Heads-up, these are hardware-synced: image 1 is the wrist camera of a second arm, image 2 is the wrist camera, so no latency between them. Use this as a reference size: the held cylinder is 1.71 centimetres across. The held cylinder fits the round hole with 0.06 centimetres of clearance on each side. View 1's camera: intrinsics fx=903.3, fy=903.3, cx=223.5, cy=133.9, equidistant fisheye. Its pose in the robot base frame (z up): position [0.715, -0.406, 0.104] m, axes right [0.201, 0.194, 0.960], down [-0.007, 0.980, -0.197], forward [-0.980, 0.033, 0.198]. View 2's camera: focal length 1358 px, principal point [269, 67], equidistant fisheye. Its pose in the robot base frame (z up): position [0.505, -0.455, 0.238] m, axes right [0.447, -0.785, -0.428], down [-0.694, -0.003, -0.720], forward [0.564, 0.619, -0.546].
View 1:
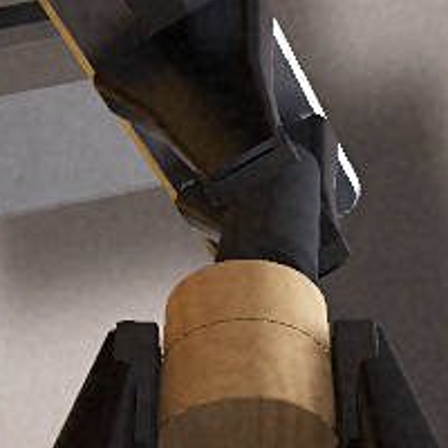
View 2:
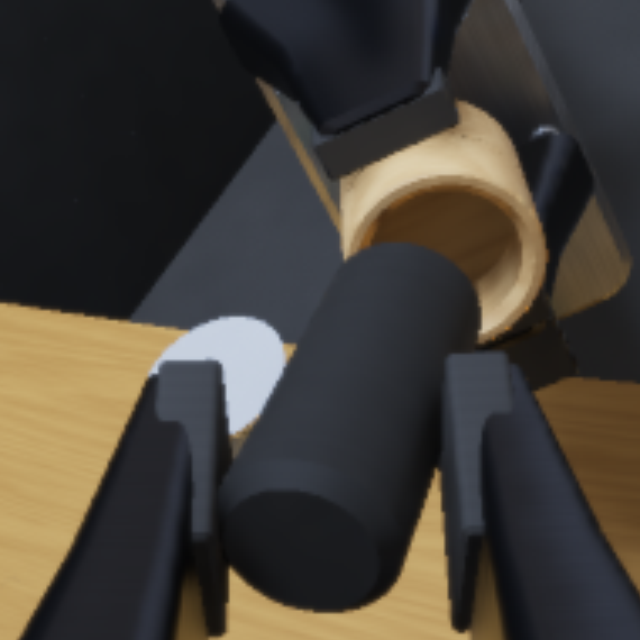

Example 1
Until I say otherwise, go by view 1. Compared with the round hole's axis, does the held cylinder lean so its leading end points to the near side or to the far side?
near side
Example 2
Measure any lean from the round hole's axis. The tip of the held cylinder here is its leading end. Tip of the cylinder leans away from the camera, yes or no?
No
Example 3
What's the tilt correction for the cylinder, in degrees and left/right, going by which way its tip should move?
5° right
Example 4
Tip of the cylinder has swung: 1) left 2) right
1
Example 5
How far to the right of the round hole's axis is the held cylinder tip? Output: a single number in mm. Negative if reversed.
2.8
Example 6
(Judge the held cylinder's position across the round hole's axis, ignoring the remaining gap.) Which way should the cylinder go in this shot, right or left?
It should go left.
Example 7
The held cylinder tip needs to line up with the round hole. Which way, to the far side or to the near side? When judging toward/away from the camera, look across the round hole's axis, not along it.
near side
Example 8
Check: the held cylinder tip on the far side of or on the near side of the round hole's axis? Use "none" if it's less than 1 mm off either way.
far side
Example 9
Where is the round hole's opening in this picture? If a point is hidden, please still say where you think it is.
[245, 314]
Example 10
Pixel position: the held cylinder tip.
[263, 284]
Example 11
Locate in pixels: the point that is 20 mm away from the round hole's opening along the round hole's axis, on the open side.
[244, 223]
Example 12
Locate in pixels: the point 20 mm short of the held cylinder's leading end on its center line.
[271, 225]
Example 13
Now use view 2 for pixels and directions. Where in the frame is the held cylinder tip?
[407, 304]
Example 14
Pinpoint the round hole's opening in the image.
[446, 265]
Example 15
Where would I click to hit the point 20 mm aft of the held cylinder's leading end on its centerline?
[363, 406]
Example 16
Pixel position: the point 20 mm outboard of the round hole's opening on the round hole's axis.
[462, 355]
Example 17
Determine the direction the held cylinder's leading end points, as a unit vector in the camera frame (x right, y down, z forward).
[0.30, -0.35, 0.89]
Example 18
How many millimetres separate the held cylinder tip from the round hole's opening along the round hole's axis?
10.2 mm
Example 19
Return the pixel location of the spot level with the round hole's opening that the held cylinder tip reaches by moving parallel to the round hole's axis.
[402, 260]
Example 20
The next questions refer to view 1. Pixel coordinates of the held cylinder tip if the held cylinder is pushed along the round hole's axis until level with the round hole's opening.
[264, 332]
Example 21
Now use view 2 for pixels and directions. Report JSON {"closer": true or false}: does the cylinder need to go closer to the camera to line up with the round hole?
{"closer": false}
